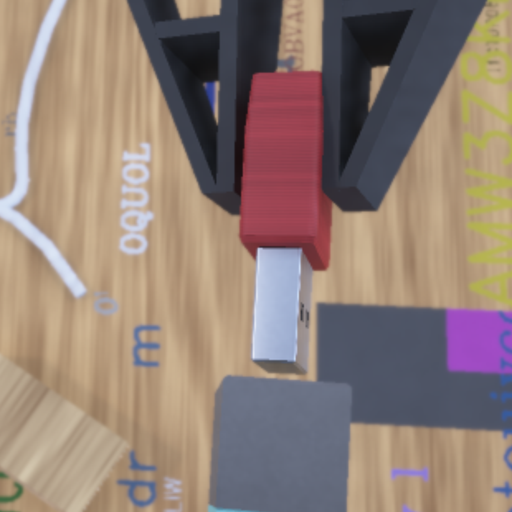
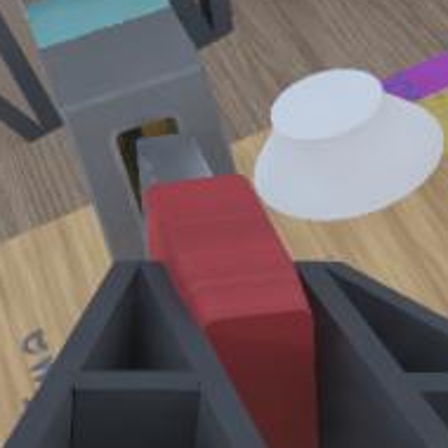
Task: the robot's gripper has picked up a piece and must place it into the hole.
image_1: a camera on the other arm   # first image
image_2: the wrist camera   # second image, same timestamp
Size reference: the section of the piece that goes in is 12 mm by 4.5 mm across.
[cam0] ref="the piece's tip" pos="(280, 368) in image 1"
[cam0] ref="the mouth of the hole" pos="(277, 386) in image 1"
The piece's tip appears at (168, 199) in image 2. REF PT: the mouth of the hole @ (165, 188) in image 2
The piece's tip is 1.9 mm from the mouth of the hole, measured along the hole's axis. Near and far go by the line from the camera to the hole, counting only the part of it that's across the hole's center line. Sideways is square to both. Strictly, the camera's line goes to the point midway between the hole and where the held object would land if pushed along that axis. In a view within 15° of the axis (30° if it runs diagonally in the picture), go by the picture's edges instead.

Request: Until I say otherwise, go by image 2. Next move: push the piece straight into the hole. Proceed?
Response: No. Roll the piece 12° counterclockwise, as seen from its tail end. Then guide it straight in.
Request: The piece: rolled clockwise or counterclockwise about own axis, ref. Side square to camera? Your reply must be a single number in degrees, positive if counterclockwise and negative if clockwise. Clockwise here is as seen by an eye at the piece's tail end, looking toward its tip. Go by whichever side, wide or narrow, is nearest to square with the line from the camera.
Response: -17
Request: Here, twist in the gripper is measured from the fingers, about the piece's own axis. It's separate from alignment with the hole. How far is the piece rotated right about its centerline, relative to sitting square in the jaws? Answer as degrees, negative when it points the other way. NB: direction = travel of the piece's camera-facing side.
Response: -8
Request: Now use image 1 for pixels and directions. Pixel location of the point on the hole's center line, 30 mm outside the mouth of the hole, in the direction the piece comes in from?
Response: (292, 112)
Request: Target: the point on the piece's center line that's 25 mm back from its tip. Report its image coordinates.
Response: (292, 139)
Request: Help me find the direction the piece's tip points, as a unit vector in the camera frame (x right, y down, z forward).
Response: [-0.09, 0.99, -0.13]
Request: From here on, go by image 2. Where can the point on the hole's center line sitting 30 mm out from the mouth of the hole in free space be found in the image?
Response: (257, 399)
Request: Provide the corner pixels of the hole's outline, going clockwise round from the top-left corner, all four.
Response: (113, 134), (174, 114), (215, 242), (156, 260)
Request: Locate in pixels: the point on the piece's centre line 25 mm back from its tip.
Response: (244, 372)
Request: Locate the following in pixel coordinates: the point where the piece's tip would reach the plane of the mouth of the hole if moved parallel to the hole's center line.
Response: (163, 188)
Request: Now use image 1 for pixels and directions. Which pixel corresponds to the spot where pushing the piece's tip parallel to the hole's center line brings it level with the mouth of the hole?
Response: (279, 386)
